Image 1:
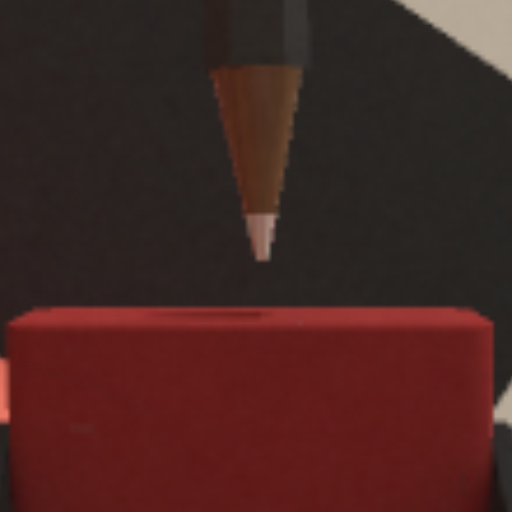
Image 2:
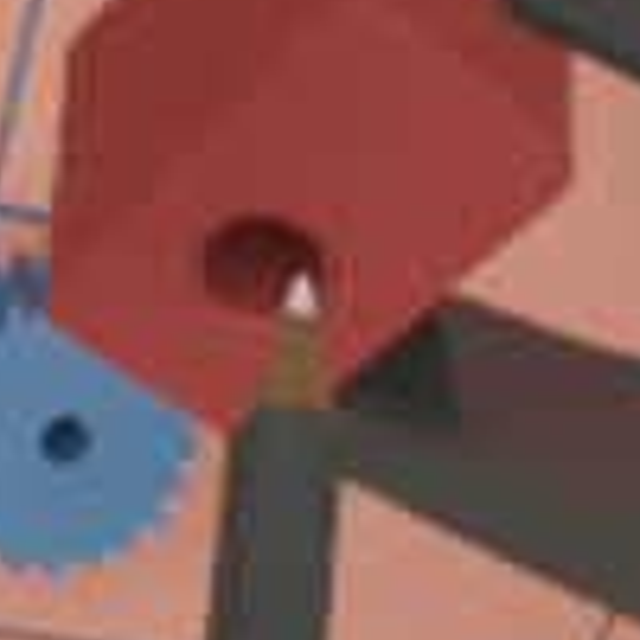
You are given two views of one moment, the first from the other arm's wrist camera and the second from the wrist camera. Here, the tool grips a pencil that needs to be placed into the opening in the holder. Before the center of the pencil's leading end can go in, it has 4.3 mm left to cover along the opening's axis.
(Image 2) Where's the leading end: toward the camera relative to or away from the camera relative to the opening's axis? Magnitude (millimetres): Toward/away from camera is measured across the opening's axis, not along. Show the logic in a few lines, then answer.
Image 2: leading end at (302, 283), opening at (261, 277)
Image 1: leading end at (262, 260), opening at (202, 315)
Let g be the gap along the axis, d the offset away from image 2's camera, and s the offset to the right in image 2
s ≈ 3.0 mm
In image 2 it looks 0.3 mm out along the axis: 0.69 g + 0.72 d - 0.01 s = 0.3
In image 1 it looks 4.3 mm out along the axis: 1.0 g - 0.04 d - 0.05 s = 4.3
Solving: g = 4.3 mm, d = -3.7 mm
So: toward, 3.7 mm
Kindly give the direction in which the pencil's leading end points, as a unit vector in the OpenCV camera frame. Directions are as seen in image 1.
[0.03, 0.99, 0.15]
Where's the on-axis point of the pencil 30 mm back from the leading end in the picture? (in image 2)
(268, 617)
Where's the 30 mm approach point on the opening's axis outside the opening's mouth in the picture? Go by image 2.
(245, 603)
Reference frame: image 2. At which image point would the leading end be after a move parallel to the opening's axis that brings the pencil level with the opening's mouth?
(303, 238)
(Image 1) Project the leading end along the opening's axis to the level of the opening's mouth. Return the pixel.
(262, 315)
